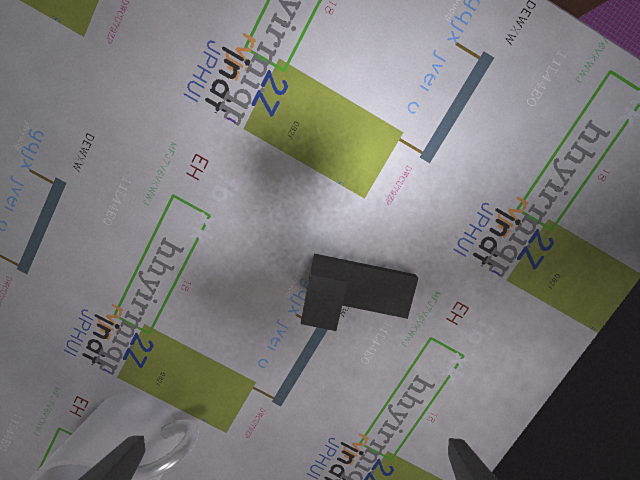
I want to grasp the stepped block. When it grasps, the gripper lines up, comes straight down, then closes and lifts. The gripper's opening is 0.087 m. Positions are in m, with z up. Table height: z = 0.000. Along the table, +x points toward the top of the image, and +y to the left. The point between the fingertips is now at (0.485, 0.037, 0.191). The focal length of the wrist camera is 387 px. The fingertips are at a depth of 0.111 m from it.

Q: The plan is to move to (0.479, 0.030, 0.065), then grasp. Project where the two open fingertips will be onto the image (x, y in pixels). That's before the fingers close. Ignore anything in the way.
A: (252, 307) and (394, 307)

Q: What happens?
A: The fingers miss it, and close on air.

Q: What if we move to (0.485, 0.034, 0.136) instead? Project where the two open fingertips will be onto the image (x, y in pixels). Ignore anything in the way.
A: (210, 353) and (415, 354)
